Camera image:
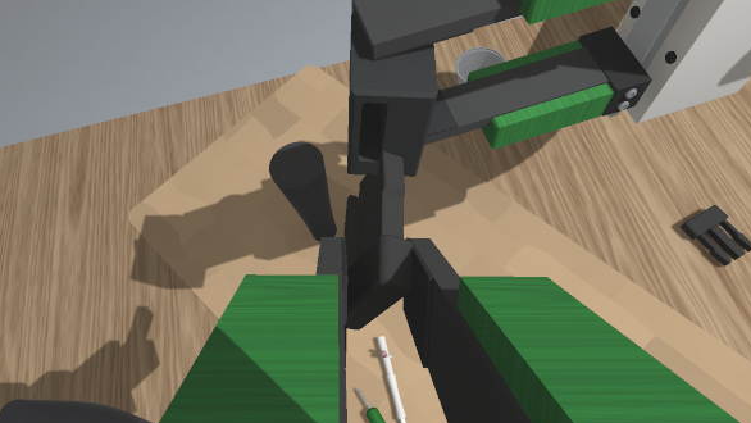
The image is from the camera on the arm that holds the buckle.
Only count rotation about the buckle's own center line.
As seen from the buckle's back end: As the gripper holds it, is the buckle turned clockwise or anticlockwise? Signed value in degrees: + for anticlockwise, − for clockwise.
-22
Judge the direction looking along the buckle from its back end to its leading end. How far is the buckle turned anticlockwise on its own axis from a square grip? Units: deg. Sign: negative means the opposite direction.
-22
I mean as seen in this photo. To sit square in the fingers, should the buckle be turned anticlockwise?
yes
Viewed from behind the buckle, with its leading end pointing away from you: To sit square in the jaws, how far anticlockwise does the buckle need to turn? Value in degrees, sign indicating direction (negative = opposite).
22
